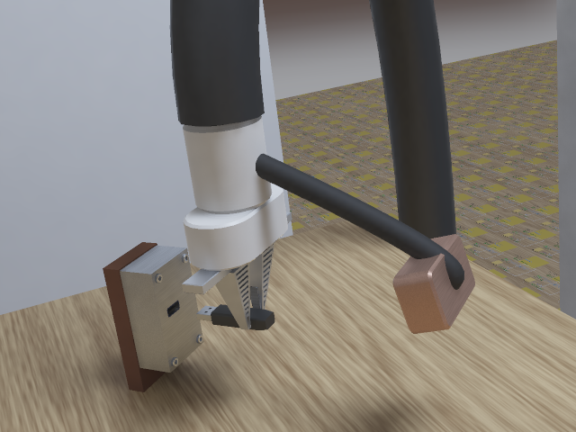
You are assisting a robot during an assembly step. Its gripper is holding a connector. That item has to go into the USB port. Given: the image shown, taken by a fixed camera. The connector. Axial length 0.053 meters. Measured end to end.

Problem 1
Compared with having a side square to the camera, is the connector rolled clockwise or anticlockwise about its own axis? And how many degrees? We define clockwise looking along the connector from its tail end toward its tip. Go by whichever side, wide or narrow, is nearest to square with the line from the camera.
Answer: 31° anticlockwise
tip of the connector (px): x=201, y=312
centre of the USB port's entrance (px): x=173, y=308
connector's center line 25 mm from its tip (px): x=233, y=316
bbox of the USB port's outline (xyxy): [167, 301, 179, 316]
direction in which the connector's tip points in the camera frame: [-0.89, -0.05, 0.45]

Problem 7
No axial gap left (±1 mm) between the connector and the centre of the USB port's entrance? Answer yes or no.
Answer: no
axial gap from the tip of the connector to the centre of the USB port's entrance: 22.4 mm
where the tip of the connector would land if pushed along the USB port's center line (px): x=173, y=309
